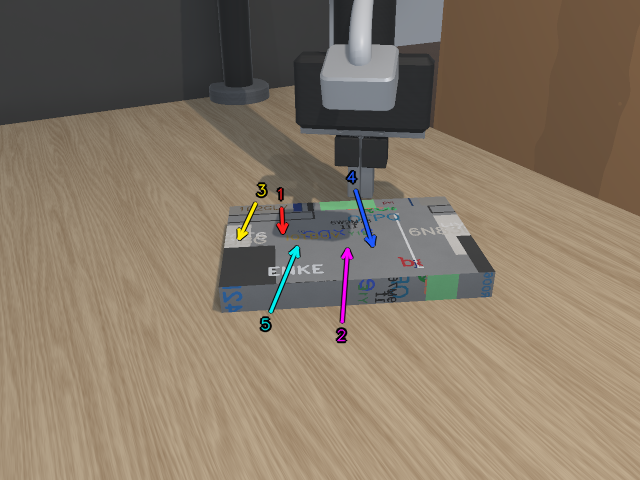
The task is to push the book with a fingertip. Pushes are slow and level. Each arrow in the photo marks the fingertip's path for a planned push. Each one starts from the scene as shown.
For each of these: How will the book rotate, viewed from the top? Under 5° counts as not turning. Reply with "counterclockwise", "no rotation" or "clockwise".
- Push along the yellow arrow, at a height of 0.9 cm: counterclockwise
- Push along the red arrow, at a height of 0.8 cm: counterclockwise
